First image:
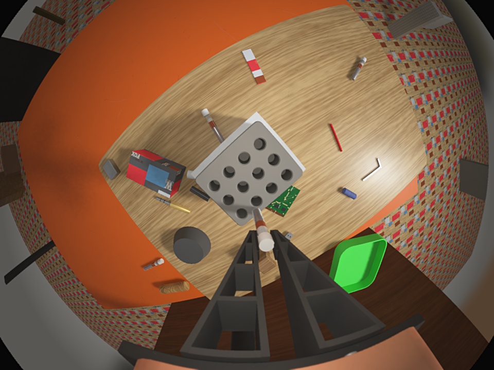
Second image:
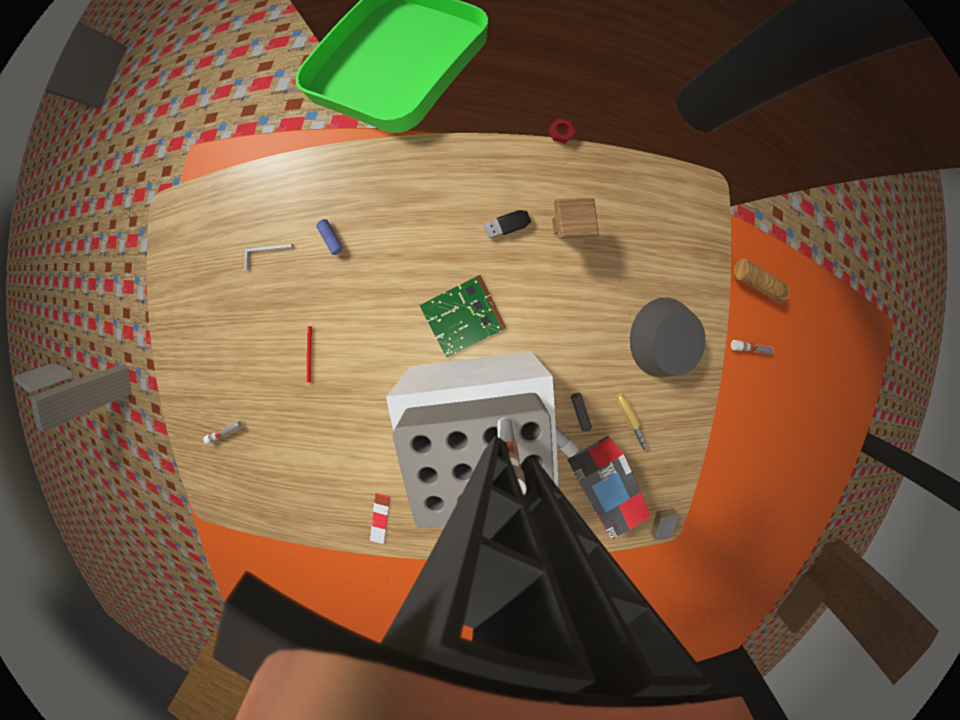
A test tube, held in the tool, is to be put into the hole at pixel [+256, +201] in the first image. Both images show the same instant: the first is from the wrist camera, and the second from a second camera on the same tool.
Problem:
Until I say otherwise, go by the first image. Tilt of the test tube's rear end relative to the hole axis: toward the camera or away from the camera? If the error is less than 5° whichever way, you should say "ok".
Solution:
ok
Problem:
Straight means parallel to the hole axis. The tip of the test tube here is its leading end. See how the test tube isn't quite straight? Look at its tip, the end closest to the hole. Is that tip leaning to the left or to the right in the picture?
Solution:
Left
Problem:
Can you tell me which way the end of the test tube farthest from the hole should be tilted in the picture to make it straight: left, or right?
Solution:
Left
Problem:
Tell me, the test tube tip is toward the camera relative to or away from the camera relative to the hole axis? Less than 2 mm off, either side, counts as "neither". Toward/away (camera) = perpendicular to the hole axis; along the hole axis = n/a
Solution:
Away
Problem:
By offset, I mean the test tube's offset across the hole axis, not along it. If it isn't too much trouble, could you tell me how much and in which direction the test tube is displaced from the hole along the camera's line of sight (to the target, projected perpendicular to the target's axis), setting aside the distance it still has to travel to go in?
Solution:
10.1 mm away from the camera
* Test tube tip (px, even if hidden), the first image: [256, 211]
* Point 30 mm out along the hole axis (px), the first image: [258, 213]
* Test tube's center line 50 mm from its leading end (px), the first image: [263, 234]
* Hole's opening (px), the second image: [494, 437]
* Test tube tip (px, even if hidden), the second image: [505, 423]
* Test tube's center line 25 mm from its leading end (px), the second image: [507, 443]
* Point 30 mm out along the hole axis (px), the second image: [497, 463]
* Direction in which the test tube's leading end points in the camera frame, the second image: [0.04, -0.21, 0.98]
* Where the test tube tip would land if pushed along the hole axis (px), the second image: [505, 422]
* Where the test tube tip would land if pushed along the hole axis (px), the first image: [256, 210]
